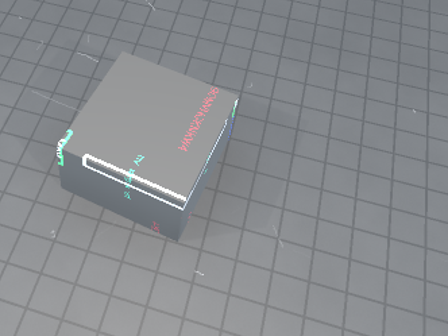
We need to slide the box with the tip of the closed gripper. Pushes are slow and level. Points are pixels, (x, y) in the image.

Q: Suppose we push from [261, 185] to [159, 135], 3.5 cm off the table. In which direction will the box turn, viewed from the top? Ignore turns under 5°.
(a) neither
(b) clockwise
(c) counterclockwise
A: a
